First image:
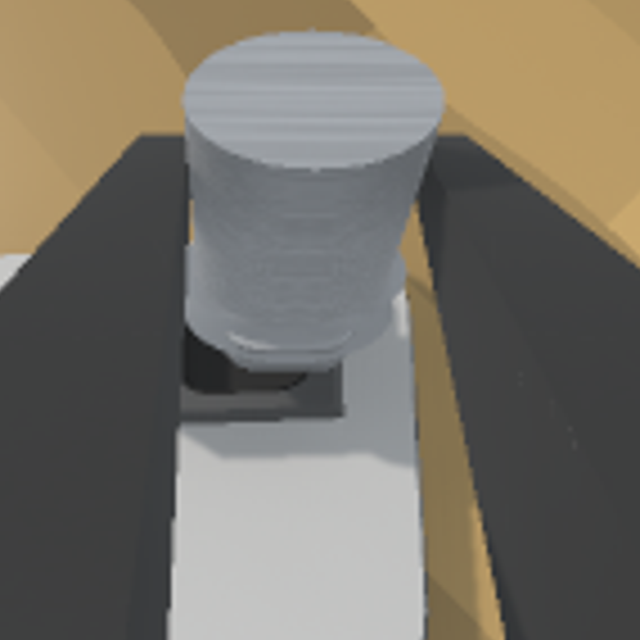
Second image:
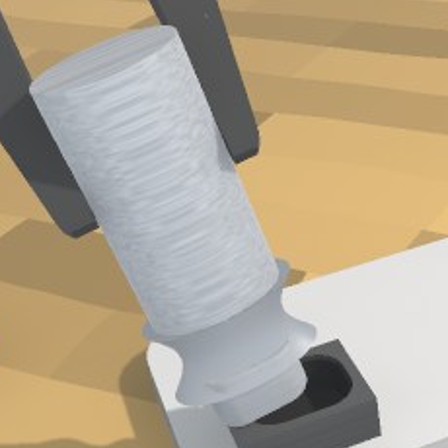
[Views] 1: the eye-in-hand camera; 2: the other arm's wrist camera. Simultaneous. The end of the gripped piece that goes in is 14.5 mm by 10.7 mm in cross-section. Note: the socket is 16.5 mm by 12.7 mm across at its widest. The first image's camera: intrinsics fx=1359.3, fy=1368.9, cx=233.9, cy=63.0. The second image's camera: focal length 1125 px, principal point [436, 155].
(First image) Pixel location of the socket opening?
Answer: [243, 333]

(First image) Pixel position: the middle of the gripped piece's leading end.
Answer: [286, 324]

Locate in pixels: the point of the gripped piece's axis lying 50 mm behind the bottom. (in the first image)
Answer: [307, 153]

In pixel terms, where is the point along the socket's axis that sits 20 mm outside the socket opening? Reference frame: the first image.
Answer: [206, 283]

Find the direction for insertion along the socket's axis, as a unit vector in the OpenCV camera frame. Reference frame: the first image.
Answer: [0.20, 0.43, 0.88]

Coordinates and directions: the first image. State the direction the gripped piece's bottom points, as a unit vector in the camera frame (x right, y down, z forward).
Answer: [0.00, 0.45, 0.89]

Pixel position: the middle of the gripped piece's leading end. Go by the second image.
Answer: [261, 392]

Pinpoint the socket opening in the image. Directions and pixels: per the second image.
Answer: [294, 388]

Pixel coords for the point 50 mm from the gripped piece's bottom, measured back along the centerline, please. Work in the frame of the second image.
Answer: [136, 127]

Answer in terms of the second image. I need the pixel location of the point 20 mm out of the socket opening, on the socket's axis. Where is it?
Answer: [276, 283]

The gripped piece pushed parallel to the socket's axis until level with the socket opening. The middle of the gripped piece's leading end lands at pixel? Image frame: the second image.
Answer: [262, 400]

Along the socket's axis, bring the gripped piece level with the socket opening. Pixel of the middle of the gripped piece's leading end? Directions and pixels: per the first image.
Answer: [288, 328]

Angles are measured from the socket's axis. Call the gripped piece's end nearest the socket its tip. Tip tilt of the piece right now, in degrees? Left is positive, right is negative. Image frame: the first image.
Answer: +11°

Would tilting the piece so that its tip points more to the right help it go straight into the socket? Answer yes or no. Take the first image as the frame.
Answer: yes

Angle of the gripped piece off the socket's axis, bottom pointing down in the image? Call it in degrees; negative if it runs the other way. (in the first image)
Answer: 1

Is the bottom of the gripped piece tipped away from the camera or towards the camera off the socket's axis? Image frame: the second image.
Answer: Away

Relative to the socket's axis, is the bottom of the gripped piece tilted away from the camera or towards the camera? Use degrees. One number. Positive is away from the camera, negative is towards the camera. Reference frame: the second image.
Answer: 3
